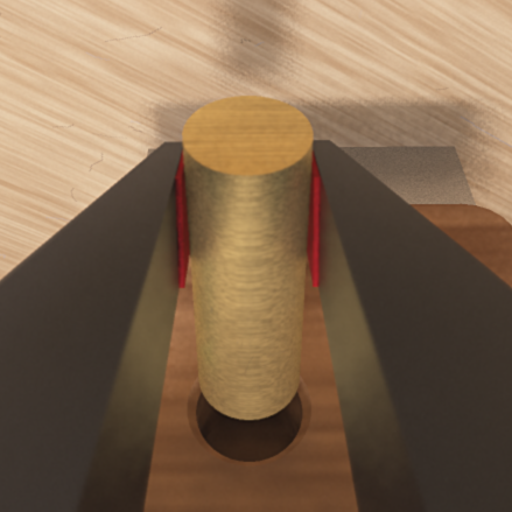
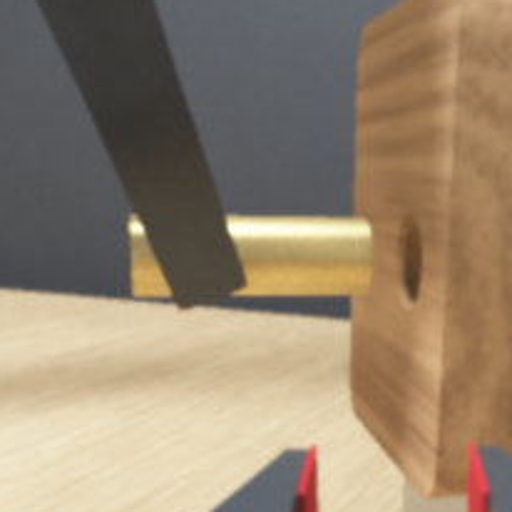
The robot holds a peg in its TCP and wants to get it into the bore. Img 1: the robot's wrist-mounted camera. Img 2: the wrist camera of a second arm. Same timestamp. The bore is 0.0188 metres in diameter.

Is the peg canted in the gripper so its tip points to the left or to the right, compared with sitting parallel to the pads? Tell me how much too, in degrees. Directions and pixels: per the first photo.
0.1° left

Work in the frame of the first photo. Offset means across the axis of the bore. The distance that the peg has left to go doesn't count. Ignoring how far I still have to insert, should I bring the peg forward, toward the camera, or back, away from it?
I should bring it back.

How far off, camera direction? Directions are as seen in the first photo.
0.9 mm too close to the camera.
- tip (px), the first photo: (249, 373)
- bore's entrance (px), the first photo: (249, 405)
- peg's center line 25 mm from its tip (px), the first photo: (248, 268)
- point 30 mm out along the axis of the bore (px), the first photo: (248, 290)
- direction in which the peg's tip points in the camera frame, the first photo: [0.01, 0.83, 0.56]
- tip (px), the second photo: (363, 256)
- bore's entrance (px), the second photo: (408, 261)
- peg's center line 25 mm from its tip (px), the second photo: (252, 256)
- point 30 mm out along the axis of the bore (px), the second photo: (277, 259)
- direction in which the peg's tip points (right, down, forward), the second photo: [0.97, -0.03, 0.25]
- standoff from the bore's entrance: 0.0106 m
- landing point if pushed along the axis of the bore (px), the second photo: (408, 257)
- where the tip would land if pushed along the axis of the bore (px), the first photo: (249, 410)
